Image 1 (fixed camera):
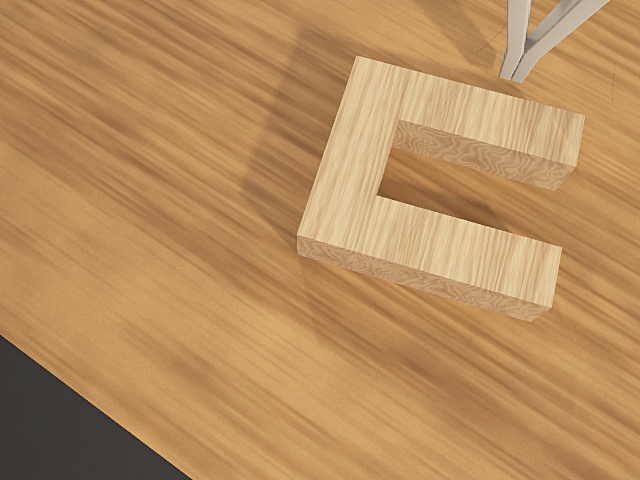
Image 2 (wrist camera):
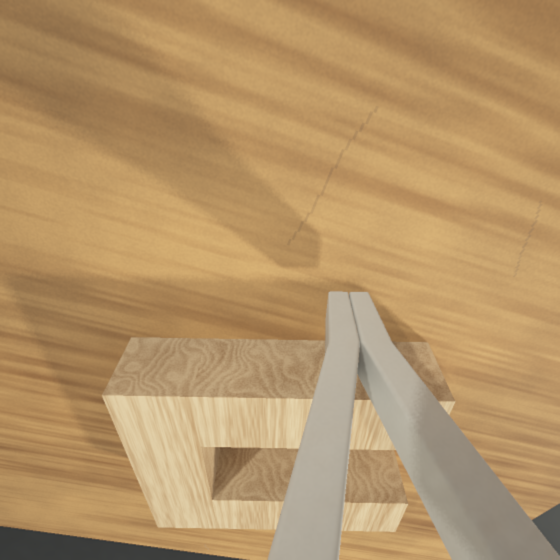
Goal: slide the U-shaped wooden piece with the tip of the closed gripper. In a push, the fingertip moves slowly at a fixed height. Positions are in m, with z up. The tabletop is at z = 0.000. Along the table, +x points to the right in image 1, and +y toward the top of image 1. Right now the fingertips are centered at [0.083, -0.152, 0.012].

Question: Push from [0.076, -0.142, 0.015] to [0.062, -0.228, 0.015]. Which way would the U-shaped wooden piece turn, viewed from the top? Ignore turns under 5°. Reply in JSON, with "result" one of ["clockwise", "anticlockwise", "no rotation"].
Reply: {"result": "clockwise"}
